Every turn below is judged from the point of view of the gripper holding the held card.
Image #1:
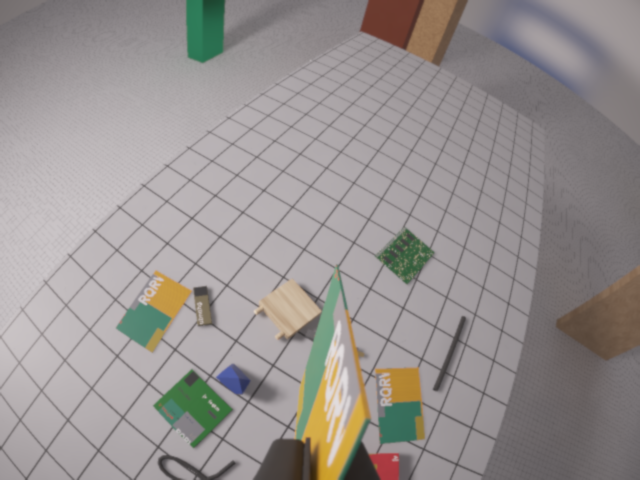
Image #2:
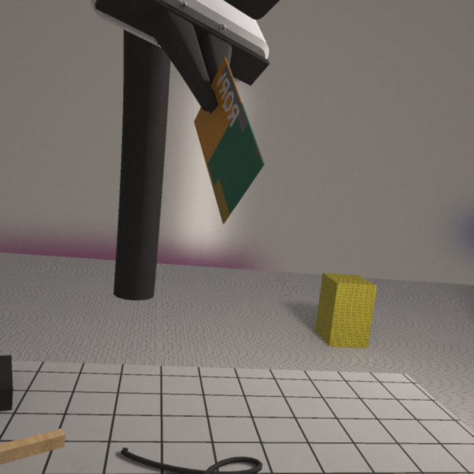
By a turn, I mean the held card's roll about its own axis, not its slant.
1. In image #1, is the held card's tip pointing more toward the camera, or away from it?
away
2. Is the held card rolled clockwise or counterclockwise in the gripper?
clockwise
